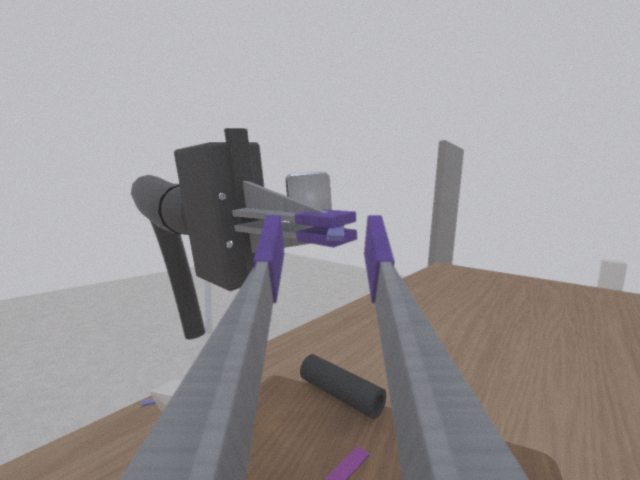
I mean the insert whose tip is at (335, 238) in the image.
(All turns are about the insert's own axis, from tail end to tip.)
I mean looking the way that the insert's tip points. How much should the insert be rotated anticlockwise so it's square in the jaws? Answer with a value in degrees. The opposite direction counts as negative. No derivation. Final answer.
-6

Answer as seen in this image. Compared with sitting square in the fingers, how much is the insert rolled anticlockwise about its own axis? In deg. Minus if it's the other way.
-6

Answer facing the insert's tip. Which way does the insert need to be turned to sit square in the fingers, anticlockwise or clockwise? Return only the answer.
Anticlockwise
